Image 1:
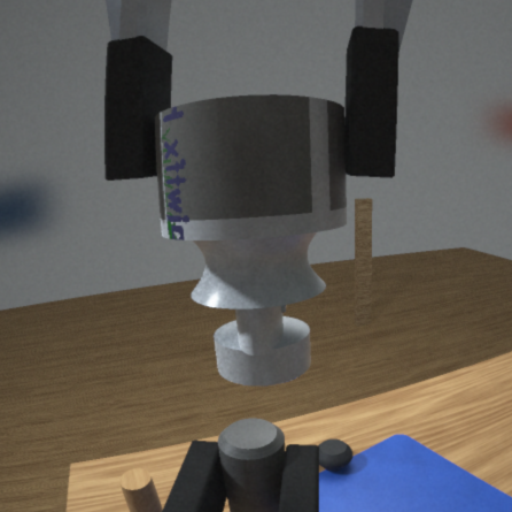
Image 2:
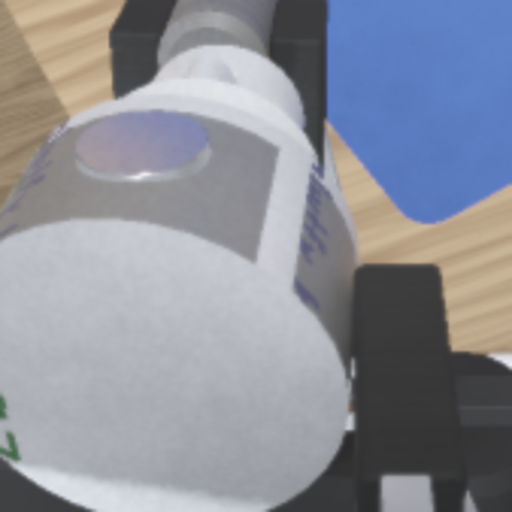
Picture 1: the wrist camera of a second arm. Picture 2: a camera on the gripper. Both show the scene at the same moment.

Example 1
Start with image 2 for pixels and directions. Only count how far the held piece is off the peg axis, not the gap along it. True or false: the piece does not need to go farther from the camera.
False
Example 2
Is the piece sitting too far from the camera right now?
No
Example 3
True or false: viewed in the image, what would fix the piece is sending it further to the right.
False
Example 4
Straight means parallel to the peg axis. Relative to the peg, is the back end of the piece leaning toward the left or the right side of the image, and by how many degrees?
Toward the left side, 2 degrees
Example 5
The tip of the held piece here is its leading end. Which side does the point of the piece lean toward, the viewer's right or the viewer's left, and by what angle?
The viewer's right, 2°
